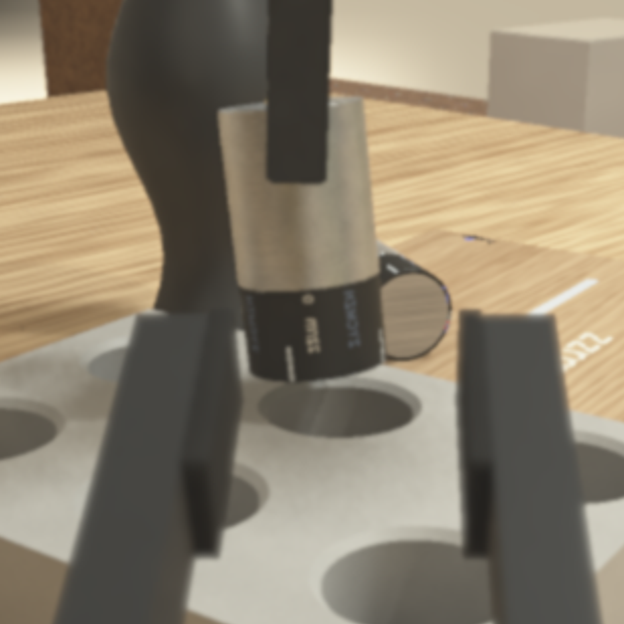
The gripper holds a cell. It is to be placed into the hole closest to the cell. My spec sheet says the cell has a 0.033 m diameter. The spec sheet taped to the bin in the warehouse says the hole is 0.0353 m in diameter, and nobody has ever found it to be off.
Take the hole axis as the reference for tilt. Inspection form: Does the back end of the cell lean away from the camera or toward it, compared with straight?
The back end leans 6.0° away from the camera.
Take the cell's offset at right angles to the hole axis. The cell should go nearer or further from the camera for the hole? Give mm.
Nearer, 2.1 mm.
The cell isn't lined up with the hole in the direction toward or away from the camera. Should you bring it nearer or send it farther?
Nearer
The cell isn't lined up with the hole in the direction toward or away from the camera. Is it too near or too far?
Too far
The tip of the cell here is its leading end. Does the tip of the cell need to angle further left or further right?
Further left
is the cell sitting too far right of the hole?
no
